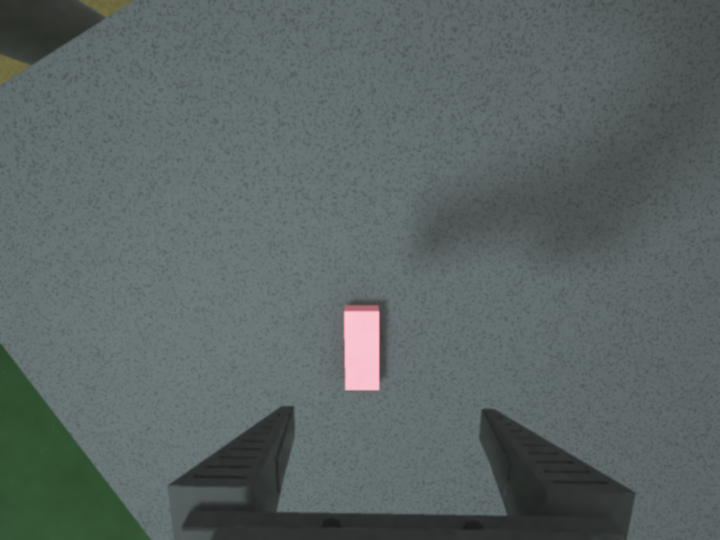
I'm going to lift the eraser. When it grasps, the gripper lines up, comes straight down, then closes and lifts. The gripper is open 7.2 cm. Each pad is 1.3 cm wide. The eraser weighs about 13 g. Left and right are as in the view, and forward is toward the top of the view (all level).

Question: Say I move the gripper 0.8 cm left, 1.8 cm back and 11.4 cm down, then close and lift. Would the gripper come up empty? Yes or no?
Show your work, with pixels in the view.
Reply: Open fingertips: (312, 344) and (418, 345)
Their height above the table: 0.9 cm
Way in: clear.
The fingers overlap it by 0.3 cm from their tips.
Width at the pads: 2.2 cm
Once gripped, the pads press on it head-on.
Weight: about 13 g
Center of mass: (361, 347), 0.3 cm horizontally from the middle of where it's gripped
The pads can hold that.
Answer: No

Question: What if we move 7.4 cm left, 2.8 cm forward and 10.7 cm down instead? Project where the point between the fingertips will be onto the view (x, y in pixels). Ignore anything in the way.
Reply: (261, 281)

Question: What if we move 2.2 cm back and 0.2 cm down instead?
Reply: (386, 467)

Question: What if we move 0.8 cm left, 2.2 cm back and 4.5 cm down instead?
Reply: (364, 408)
